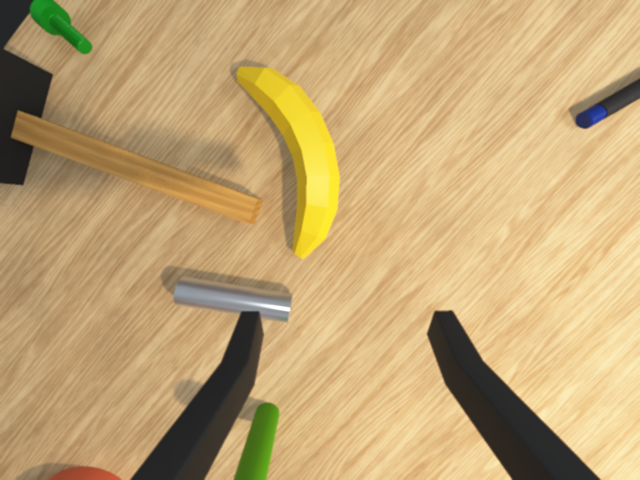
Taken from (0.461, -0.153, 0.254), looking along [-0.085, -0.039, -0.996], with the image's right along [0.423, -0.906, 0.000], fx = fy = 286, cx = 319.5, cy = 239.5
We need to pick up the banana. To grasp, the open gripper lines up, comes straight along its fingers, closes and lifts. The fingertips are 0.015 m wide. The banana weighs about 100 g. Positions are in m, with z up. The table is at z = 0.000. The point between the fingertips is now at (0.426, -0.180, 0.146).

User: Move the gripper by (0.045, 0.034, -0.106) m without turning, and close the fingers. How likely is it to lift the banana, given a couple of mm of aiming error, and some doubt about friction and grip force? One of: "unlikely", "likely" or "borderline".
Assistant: unlikely
